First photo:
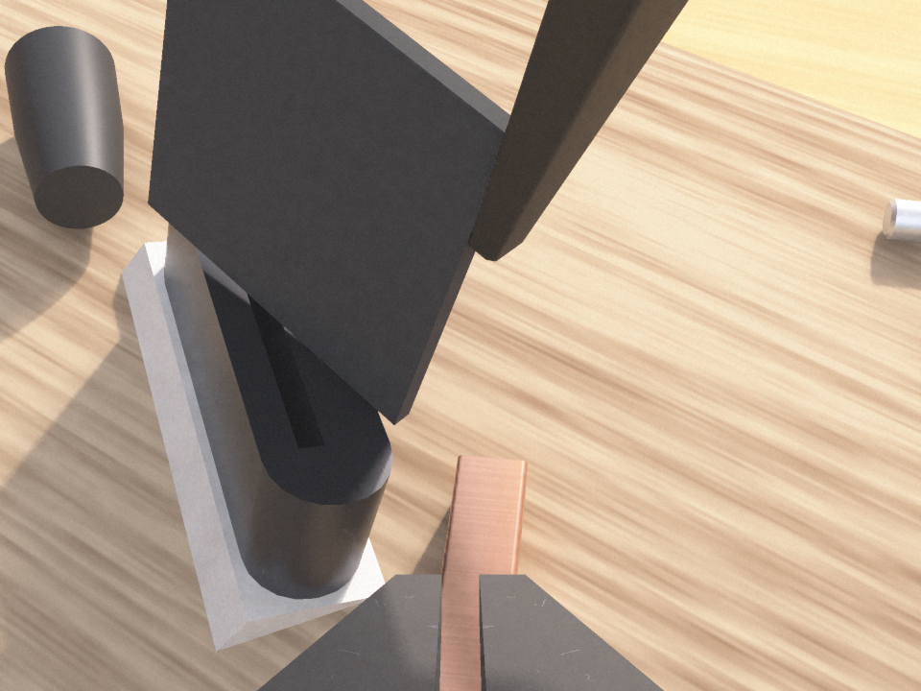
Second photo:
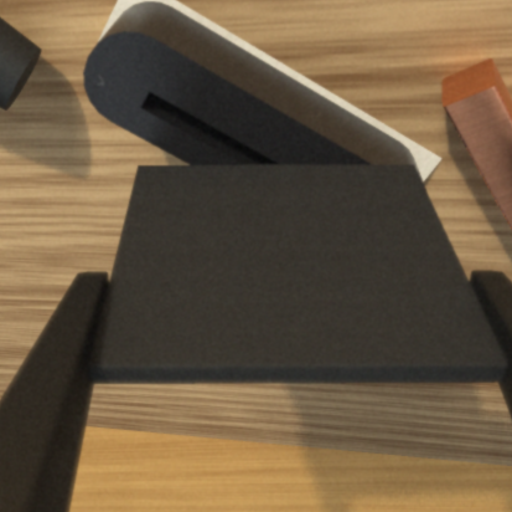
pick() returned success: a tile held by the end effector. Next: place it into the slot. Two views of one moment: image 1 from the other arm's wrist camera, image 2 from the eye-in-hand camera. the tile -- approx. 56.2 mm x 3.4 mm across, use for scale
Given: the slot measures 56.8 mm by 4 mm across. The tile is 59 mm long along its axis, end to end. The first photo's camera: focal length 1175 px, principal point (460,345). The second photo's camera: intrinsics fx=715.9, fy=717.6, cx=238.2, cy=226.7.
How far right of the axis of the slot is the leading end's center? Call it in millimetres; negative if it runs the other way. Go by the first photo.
1.5
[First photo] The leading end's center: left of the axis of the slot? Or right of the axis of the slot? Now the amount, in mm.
1.5 mm right
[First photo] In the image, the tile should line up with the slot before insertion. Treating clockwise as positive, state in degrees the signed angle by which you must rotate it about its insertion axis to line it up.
+30°
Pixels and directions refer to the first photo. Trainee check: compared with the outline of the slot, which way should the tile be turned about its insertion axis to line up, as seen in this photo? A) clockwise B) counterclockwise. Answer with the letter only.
A
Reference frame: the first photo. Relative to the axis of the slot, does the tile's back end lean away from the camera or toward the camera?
toward
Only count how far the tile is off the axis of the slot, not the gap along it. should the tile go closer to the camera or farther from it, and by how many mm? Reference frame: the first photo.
farther from the camera, 1.2 mm
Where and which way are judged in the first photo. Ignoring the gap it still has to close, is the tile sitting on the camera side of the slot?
Yes
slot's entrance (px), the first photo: (264,307)
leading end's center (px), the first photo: (273,306)
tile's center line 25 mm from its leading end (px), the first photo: (299,194)
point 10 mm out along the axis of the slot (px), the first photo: (272,262)
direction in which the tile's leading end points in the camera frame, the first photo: [-0.27, 0.61, 0.75]
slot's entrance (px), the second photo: (266,167)
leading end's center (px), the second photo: (275,171)
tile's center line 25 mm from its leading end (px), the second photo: (283,238)
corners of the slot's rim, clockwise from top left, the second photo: (149,91), (385,223), (374,237), (140,107)
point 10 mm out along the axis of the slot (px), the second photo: (265,189)
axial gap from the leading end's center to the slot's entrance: 1.9 mm
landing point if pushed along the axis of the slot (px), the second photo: (276,167)
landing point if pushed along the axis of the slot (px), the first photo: (272,314)
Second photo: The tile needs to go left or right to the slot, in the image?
Left
